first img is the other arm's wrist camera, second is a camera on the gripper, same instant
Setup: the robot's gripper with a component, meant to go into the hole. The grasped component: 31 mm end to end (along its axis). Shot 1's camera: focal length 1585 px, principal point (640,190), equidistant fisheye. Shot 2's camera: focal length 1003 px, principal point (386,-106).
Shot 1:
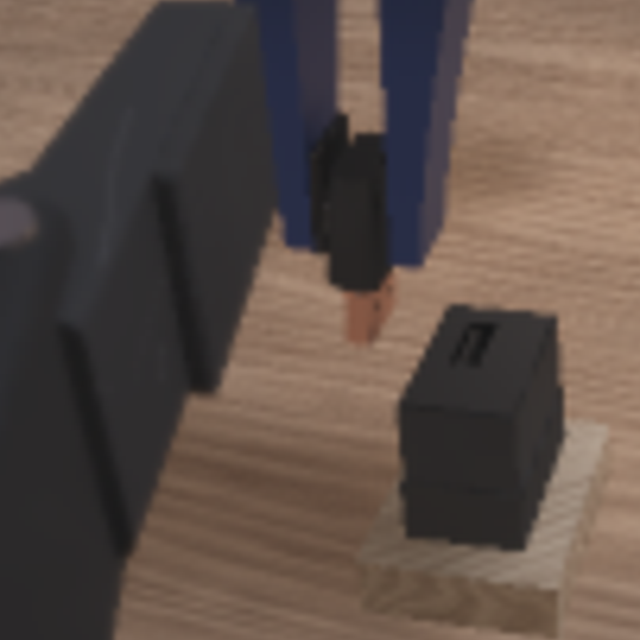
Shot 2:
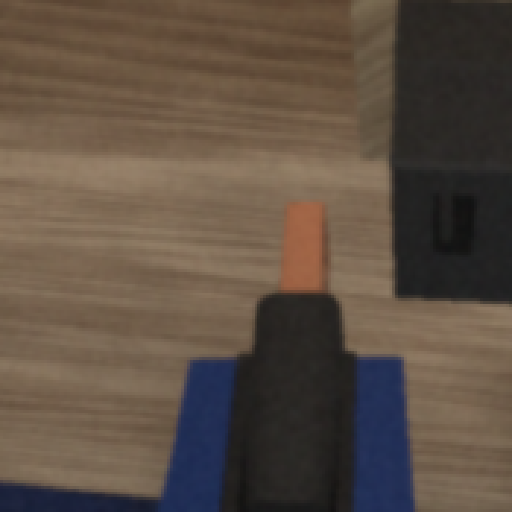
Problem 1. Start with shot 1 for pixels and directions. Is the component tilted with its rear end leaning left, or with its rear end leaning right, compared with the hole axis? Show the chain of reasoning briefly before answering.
Tip at (371,324)
30 mm back along its center line: (365,162)
If it were straight, that would be at (354,156)
The difference has a component of 10.3 px right
At about 6.63 px/mm, that's 10.3 / 6.63 = 1.6 mm
Its rear end leans asin(1.6 / 30) = 3° that way, so its tip points left
=> right
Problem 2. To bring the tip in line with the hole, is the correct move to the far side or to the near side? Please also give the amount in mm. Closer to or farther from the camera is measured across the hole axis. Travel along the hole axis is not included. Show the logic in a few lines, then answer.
Shot 1: tip at (371,324), hole at (473,343)
Shot 2: tip at (308,228), hole at (453,224)
Let g be the gap along the axis, d the offset away from shot 1's camera, and s the offset to the right in shot 1
s ≈ -16.0 mm
In shot 1 it looks 4.1 mm out along the axis: 0.83 g + 0.55 d + 0.02 s = 4.1
In shot 2 it looks 1.0 mm out along the axis: 0.84 g - 0.52 d - 0.17 s = 1.0
Solving: g = 1.5 mm, d = 5.8 mm
=> near side, 5.8 mm
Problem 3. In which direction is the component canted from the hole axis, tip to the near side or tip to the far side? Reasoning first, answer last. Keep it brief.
If it were straight, the component would be seen about 57° from end-on
It's seen about 54° from end-on
Its rear end leans 57 - 54 = 3° to the near side, so its tip points to the far side
=> far side
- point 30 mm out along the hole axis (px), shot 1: (463,174)
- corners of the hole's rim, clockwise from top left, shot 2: (433,193), (475,195), (472,254), (433,252)
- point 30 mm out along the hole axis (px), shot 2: (449,504)
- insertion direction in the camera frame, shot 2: [0.07, -0.63, 0.78]
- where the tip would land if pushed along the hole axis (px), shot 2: (310,217)
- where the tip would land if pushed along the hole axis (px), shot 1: (371,331)
